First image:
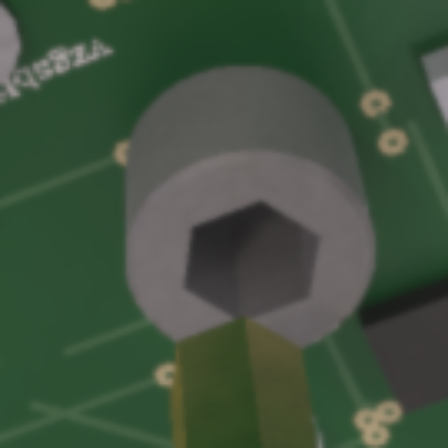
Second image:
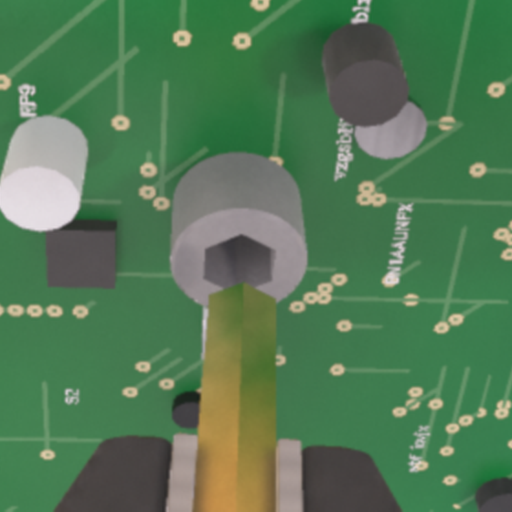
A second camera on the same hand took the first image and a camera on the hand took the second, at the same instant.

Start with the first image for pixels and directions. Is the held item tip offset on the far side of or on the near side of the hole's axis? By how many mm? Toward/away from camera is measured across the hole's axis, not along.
0.6 mm to the far side
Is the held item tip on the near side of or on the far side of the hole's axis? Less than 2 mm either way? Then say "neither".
neither
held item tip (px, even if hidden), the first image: (234, 365)
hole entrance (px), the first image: (251, 262)
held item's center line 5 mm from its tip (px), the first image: (243, 440)
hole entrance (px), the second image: (239, 264)
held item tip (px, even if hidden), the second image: (241, 307)
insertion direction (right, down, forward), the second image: [-0.06, -0.52, 0.85]
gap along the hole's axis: 7.4 mm
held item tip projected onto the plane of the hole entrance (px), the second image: (239, 252)
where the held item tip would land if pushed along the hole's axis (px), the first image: (225, 274)
